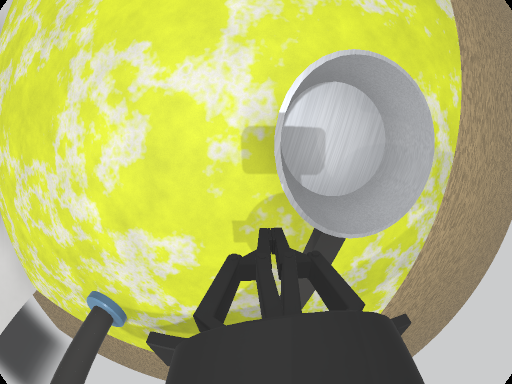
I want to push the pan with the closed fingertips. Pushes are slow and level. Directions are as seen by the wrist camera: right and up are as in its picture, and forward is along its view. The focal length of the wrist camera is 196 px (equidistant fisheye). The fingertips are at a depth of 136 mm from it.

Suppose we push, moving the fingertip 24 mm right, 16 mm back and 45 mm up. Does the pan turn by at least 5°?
Yes.
